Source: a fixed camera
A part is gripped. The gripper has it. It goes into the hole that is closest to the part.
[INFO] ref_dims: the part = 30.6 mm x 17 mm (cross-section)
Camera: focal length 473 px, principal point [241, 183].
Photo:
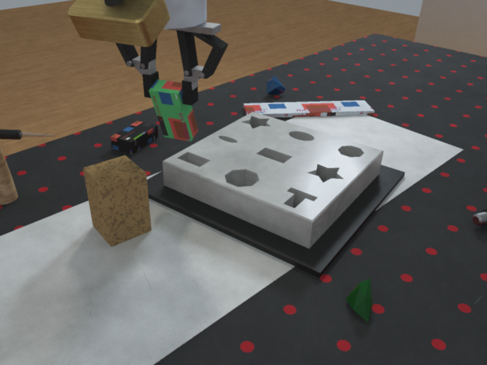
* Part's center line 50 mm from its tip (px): [169, 94]
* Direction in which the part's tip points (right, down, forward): [0.13, 0.67, 0.73]
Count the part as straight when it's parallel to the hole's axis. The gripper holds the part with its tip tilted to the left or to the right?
The tip is tilted to the right.
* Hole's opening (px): [193, 159]
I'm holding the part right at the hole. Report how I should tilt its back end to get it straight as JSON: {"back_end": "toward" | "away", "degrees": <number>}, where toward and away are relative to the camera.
{"back_end": "away", "degrees": 15}
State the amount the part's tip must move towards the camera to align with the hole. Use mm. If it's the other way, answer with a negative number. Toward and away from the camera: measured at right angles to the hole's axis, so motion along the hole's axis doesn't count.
-1.9
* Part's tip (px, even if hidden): [181, 134]
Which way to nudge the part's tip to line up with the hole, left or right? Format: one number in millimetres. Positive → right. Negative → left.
11.8
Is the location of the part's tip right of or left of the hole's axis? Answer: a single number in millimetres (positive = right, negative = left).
-11.8
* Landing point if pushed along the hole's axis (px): [182, 160]
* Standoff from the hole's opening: 30.6 mm
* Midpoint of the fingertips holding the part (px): [171, 98]
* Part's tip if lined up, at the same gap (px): [192, 132]
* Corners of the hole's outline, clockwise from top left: [176, 157], [187, 151], [210, 160], [199, 167]
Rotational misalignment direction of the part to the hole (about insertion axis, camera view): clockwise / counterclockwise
counterclockwise
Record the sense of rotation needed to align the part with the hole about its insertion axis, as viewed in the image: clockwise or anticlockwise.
clockwise
